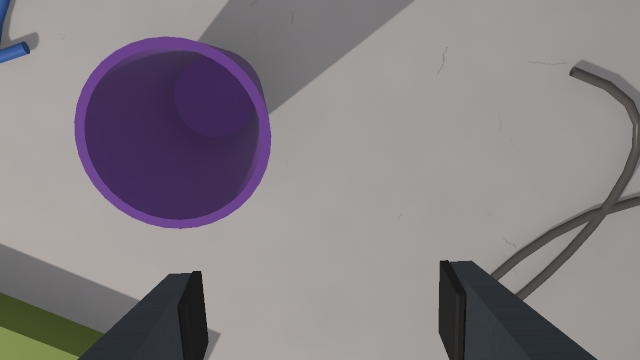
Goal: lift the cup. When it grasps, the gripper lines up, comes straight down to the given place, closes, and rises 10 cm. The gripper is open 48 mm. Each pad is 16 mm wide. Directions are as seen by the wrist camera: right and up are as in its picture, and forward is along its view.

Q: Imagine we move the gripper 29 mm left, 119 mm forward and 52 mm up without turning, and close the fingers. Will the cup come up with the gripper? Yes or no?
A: Yes
